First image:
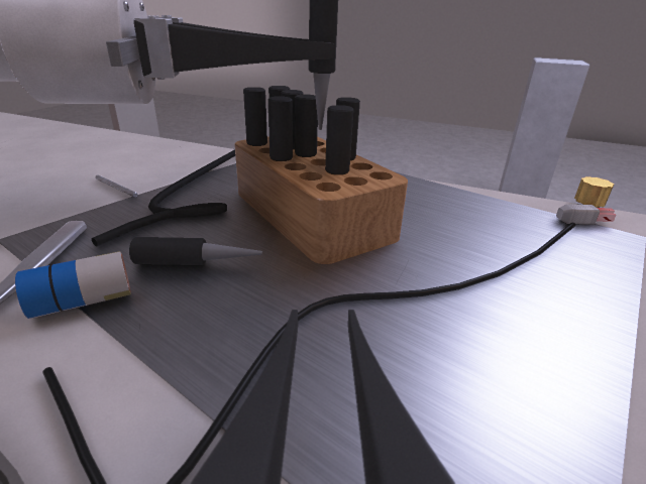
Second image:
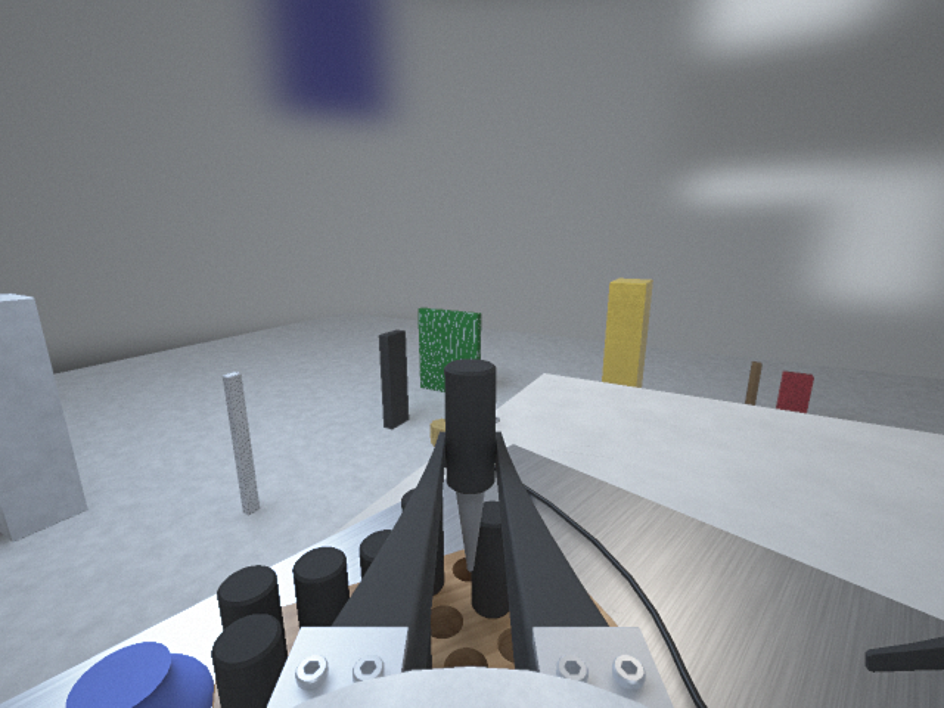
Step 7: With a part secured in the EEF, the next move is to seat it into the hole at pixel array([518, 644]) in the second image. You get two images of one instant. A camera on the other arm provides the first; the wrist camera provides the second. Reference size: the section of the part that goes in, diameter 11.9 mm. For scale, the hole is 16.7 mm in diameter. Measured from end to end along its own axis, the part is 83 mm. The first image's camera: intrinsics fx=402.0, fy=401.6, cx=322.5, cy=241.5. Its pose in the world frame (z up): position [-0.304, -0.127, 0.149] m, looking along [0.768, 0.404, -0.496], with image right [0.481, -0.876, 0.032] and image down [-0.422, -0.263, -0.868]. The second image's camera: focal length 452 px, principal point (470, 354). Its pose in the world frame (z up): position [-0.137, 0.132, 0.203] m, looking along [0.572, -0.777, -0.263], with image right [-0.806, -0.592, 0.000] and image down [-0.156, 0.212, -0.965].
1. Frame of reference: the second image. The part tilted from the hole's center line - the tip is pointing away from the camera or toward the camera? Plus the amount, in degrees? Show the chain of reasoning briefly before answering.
Tip at (470, 569)
50 mm back along its center line: (470, 453)
If it were straight, that would be at (470, 453)
The difference has a component of 0.0 px away from the camera
At about 1.31 px/mm, that's 0.0 / 1.31 = 0.0 mm
Its rear end leans asin(0.0 / 50) = 0° that way
Answer: 0°
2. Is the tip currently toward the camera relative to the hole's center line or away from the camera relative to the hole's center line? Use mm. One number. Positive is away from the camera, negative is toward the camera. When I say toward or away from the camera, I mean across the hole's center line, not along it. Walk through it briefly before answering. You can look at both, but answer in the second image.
The second image: tip at (470, 569), hole at (518, 644)
The first image: tip at (320, 129), hole at (310, 176)
Let g be the gap along the axis, d the offset away from the second image's camera, and s the offset to the right in the second image
s ≈ -19.4 mm
In the second image it looks 23.1 mm out along the axis: 0.67 g + 0.74 d + 0.05 s = 23.1
In the first image it looks 33.2 mm out along the axis: 0.94 g + 0.02 d - 0.35 s = 33.2
Solving: g = 27.9 mm, d = 7.2 mm
Answer: 7.2
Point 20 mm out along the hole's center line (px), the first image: (311, 148)
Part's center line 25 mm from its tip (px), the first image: (321, 92)
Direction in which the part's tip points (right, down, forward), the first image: [-0.03, 0.87, 0.50]
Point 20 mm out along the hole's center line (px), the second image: (520, 602)
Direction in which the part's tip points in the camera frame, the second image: [0.00, 0.96, 0.26]
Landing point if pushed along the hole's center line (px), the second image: (470, 626)
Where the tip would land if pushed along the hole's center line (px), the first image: (319, 167)
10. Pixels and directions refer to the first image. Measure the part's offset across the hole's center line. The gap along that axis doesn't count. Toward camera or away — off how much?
19.8 mm away from the camera.
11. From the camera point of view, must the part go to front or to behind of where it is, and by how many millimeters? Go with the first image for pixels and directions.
To front, 19.8 mm
